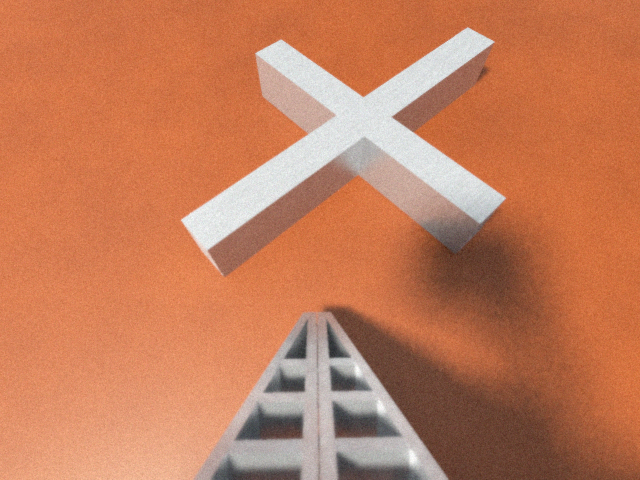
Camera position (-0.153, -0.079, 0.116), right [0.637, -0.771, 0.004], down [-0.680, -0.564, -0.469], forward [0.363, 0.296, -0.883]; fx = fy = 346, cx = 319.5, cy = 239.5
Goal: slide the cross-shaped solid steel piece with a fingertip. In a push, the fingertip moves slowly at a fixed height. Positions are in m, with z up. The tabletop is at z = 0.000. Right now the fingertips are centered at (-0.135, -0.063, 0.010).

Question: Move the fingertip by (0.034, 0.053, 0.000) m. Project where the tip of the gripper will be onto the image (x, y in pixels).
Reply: (267, 175)

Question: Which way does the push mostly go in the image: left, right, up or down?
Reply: up

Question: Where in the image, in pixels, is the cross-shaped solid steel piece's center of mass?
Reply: (360, 137)

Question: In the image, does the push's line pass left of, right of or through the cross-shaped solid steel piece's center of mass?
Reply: Left of it

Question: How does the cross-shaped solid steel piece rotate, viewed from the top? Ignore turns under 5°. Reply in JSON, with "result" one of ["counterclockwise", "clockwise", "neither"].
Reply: {"result": "clockwise"}
